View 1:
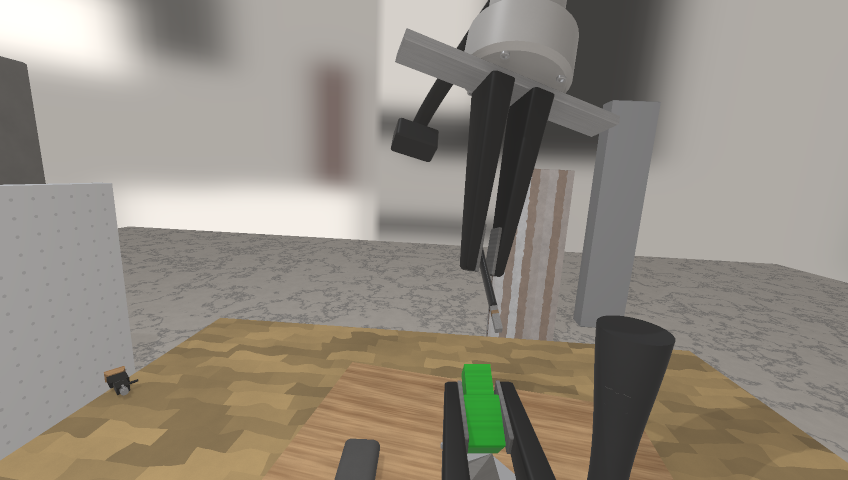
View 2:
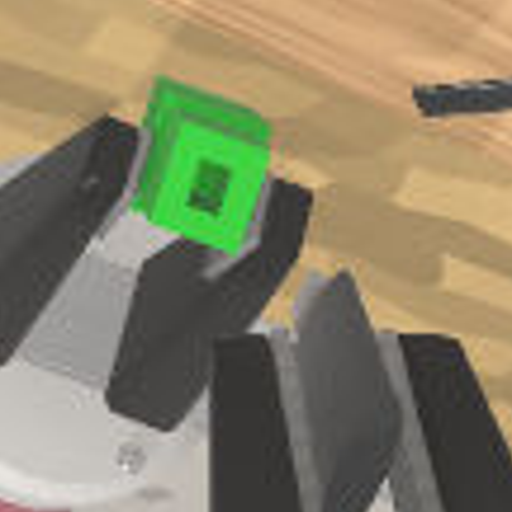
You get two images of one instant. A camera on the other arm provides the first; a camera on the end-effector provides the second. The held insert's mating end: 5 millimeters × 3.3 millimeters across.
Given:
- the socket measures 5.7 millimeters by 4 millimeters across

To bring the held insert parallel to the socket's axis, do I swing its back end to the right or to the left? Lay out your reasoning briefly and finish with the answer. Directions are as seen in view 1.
Tip at (498, 330)
30 mm back along its center line: (485, 275)
If it were straight, that would be at (490, 276)
The difference has a component of 4.6 px to the left
At about 1.97 px/mm, that's 4.6 / 1.97 = 2.3 mm
Its back end leans asin(2.3 / 30) = 4° that way, so its tip points to the right
Answer: Right
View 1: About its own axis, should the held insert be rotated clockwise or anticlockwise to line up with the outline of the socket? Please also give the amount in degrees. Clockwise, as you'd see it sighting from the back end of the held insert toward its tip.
7 degrees anticlockwise
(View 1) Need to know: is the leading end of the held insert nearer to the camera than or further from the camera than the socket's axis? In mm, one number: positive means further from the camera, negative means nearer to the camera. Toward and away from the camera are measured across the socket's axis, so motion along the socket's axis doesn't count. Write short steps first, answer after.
Tip at (498, 330), socket at (475, 369)
Gap along the axis ≈ 15.8 mm
Pushed straight in, it lands at (504, 365)
Its miss has a component of 1.9 px nearer to the camera
Scale that way ≈ 0.79 px/mm
Offset = 1.9 / 0.79 = 2.4 mm
Answer: -2.4
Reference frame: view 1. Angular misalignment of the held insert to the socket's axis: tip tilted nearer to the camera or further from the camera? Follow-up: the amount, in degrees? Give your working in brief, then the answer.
Tip at (498, 330)
30 mm back along its center line: (485, 275)
If it were straight, that would be at (490, 276)
The difference has a component of 1.7 px nearer to the camera
At about 1.06 px/mm, that's 1.7 / 1.06 = 1.6 mm
Its back end leans asin(1.6 / 30) = 3° that way, so its tip points further from the camera
Answer: 3 degrees further
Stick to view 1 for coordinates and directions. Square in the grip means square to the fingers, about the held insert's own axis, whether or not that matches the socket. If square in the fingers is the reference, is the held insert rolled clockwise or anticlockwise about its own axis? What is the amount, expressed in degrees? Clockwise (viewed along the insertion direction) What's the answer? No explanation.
28 degrees clockwise
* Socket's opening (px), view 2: (210, 187)
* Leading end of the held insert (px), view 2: (314, 296)
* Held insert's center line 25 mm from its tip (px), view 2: (333, 364)
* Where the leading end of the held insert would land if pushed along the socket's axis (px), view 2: (292, 261)
